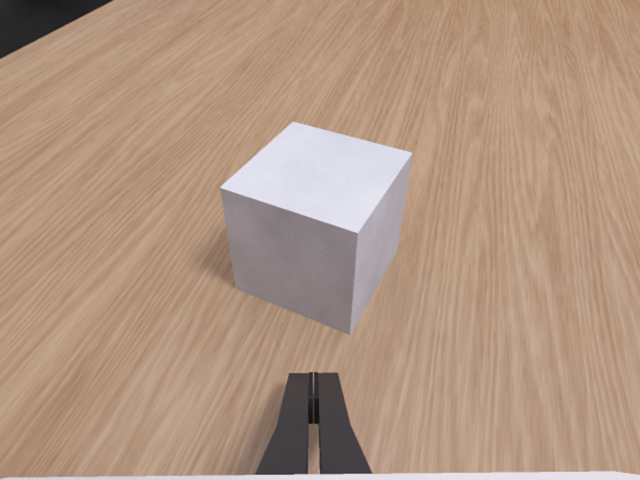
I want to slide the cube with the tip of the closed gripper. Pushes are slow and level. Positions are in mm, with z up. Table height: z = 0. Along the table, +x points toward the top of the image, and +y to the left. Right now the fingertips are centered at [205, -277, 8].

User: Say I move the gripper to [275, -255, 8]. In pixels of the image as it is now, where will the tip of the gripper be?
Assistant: [263, 243]

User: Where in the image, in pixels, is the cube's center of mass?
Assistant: [320, 223]

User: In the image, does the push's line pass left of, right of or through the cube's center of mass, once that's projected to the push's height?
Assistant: Left of it

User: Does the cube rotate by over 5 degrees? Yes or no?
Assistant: Yes

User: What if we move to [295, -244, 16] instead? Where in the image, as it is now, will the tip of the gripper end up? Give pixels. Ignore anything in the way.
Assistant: [242, 198]

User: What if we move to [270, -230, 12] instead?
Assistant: [203, 243]
